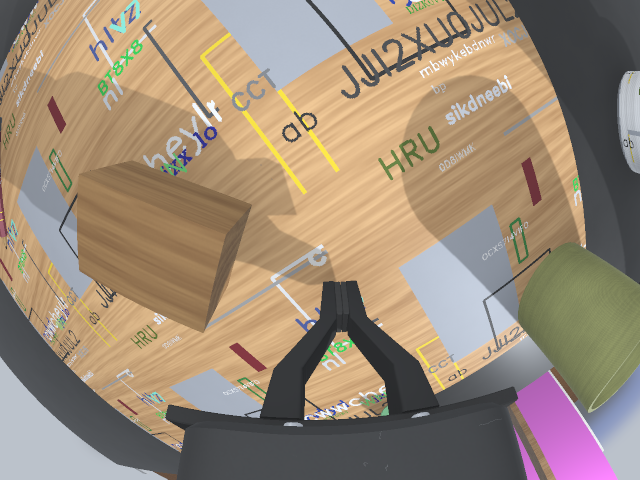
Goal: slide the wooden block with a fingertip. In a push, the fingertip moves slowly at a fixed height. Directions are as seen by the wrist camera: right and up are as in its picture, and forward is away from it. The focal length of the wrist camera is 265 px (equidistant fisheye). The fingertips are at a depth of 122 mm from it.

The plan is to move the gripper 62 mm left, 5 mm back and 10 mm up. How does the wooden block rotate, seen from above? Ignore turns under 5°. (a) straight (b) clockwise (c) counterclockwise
b
